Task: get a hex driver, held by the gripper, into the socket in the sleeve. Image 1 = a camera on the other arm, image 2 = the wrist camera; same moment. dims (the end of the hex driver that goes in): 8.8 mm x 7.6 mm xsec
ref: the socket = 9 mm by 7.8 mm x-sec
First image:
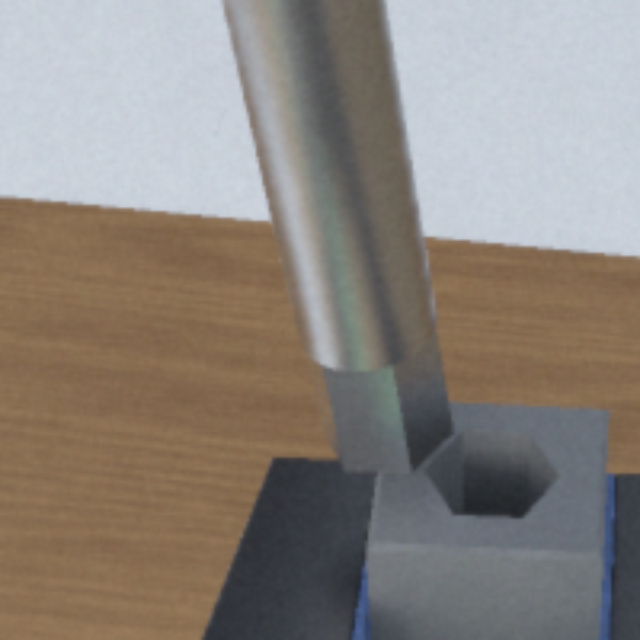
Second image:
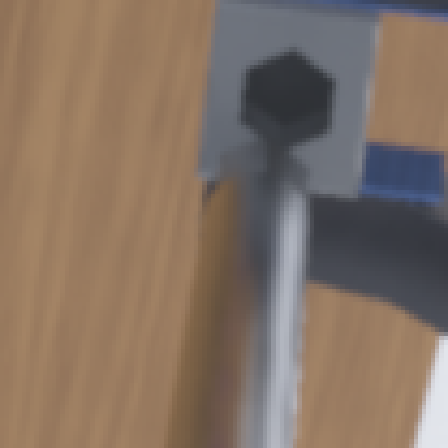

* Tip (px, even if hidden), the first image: (389,437)
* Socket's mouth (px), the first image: (492,473)
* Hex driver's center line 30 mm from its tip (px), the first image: (315,56)
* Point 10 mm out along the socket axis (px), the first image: (491,363)
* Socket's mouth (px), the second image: (287,101)
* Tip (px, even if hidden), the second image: (261,182)
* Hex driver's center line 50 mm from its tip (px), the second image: (231,423)
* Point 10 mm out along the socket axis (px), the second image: (285,126)
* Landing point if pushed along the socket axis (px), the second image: (261,178)
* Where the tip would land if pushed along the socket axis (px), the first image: (390,453)
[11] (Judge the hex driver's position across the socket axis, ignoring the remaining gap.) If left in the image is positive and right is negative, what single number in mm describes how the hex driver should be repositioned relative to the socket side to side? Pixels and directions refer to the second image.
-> -2 mm
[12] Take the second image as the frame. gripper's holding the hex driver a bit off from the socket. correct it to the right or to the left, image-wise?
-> to the right
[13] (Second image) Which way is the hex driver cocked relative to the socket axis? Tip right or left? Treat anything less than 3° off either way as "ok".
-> ok
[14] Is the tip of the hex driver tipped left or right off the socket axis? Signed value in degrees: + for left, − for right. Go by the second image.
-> -1
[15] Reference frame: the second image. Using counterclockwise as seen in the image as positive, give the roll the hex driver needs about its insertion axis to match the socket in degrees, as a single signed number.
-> 4
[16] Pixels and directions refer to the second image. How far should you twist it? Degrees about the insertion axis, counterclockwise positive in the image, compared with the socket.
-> +4
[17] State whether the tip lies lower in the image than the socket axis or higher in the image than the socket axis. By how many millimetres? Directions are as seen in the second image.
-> Lower, 7 mm
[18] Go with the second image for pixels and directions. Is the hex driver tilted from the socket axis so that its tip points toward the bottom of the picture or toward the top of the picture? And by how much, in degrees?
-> Up, 6°
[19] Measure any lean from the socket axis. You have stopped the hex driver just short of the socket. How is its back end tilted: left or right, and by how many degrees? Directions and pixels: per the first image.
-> Left, 6°
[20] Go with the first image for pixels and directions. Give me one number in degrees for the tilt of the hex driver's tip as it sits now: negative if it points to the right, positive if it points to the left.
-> -6°
